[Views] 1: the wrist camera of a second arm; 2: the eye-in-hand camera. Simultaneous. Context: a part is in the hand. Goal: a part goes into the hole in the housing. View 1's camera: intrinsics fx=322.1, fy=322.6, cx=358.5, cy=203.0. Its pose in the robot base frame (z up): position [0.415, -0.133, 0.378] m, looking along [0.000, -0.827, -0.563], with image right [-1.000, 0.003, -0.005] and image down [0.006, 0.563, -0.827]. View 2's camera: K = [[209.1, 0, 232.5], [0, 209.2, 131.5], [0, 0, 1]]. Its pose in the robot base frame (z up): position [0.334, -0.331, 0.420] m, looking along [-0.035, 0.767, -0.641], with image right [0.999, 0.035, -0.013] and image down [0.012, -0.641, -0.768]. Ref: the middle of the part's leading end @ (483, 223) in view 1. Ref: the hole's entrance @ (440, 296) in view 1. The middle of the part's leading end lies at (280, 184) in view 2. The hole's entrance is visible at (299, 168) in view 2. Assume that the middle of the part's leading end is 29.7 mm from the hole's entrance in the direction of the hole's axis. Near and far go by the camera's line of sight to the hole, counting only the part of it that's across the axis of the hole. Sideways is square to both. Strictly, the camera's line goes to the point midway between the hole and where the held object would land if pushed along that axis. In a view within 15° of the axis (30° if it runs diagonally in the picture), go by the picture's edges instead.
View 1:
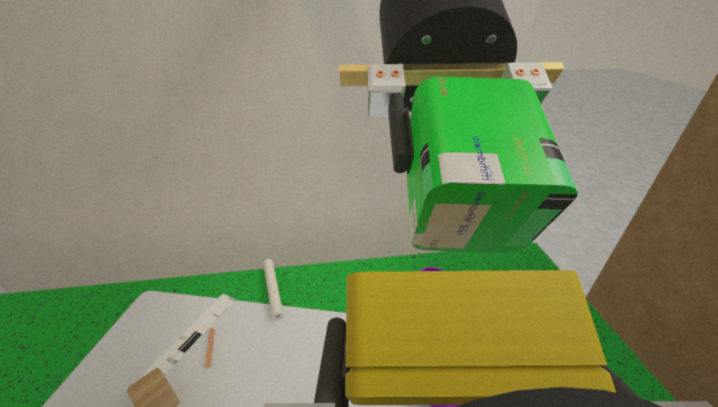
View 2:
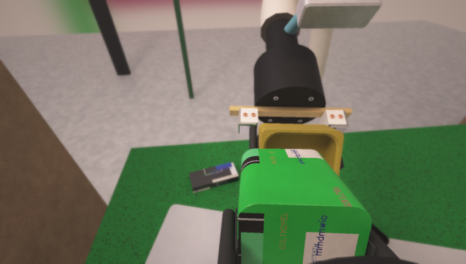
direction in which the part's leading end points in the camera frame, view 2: [0.07, -0.30, 0.95]
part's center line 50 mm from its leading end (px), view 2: (294, 239)

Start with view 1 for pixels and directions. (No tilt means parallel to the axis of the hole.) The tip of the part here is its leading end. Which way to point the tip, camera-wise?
Away from the camera.

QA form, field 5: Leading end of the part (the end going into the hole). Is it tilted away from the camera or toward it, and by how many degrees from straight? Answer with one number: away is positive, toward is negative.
-6°
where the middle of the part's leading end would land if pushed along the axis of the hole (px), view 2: (273, 168)
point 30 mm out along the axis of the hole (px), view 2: (311, 184)

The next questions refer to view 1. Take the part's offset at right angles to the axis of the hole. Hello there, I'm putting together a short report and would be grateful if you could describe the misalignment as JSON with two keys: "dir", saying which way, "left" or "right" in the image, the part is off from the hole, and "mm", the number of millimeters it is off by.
{"dir": "right", "mm": 20.6}

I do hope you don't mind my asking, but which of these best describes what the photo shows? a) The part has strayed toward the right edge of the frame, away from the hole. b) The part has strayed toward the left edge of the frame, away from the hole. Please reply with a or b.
a
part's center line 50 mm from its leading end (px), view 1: (464, 137)
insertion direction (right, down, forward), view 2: [0.04, -0.21, 0.98]
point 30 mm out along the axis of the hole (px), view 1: (431, 223)
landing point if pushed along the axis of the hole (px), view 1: (498, 296)

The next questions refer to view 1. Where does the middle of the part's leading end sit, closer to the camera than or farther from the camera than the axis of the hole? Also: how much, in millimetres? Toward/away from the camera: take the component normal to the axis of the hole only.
farther, 7.3 mm

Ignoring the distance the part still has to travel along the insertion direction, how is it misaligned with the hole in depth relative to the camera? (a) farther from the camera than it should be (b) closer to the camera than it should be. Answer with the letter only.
a
